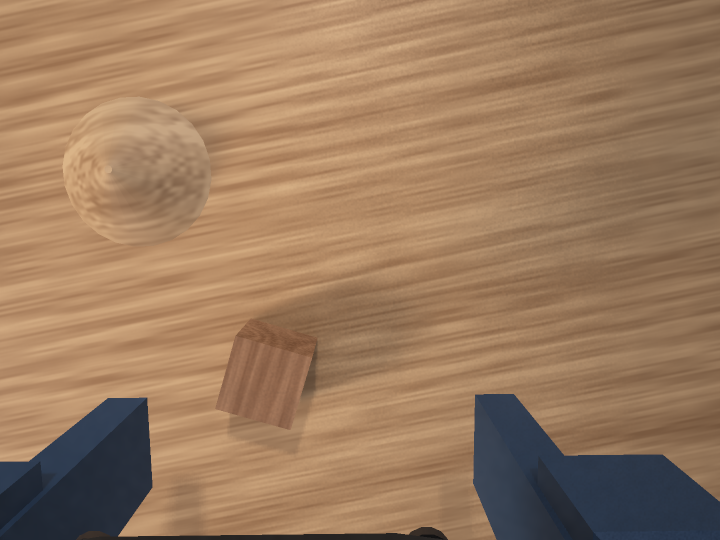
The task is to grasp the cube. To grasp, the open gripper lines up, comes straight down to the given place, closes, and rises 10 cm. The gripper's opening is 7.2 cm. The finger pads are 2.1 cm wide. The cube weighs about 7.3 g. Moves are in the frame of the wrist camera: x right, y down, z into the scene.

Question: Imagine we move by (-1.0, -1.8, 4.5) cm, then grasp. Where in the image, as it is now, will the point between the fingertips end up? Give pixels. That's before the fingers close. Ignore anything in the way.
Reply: (292, 333)

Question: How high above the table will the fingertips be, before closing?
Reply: 1.2 cm

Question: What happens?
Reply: It's held firmly, and lifts cleanly.

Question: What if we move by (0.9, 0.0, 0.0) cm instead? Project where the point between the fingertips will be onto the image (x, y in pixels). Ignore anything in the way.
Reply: (352, 438)

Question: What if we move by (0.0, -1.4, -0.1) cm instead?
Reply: (312, 375)

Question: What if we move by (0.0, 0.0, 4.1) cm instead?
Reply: (324, 395)

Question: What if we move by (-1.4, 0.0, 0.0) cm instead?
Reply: (249, 438)

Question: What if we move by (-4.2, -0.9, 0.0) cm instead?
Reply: (126, 397)
